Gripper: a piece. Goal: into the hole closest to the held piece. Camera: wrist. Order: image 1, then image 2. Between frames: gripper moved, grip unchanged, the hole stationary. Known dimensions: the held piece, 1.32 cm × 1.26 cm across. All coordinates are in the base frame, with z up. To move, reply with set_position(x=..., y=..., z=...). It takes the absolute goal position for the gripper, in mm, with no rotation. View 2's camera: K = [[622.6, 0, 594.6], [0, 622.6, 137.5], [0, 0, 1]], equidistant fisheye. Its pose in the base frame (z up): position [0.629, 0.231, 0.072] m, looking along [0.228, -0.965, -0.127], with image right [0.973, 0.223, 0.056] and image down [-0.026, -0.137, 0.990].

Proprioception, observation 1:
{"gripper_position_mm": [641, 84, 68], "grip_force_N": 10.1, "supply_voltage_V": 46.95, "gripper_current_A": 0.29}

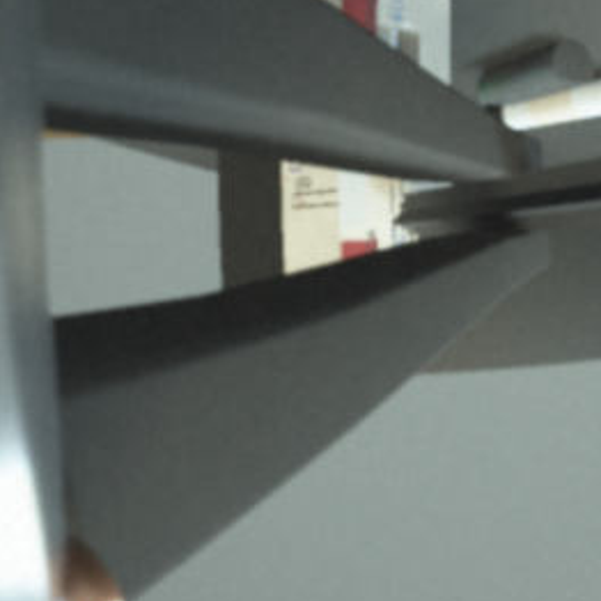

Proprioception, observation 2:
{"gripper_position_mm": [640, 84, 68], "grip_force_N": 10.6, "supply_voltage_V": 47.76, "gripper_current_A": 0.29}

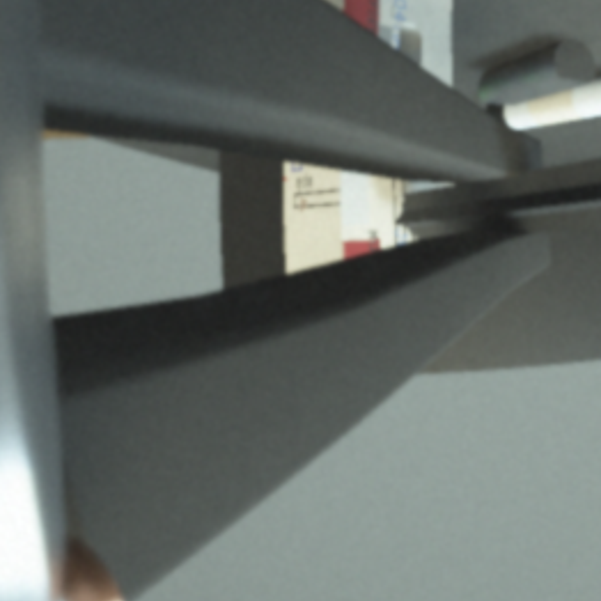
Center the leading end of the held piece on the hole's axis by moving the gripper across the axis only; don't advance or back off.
set_position(x=641, y=83, z=68)

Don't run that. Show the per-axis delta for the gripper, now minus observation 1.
[-1, 0, 0]

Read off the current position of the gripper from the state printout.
[640, 84, 68]
